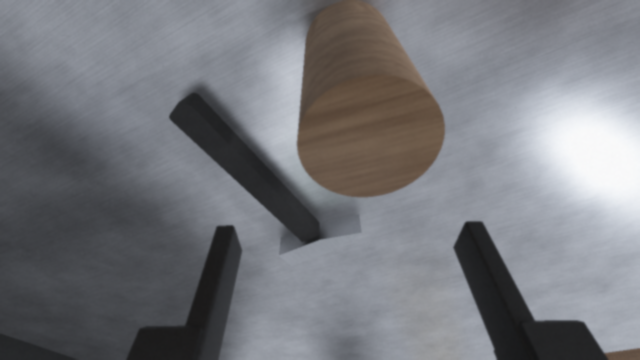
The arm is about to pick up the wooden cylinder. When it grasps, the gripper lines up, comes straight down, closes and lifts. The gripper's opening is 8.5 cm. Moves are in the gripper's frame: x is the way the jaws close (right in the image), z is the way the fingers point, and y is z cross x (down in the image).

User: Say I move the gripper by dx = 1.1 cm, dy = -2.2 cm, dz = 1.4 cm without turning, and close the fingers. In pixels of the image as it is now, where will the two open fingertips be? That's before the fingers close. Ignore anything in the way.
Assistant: [265, 169] and [492, 165]

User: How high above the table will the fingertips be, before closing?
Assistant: 11.3 cm

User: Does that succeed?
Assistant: No
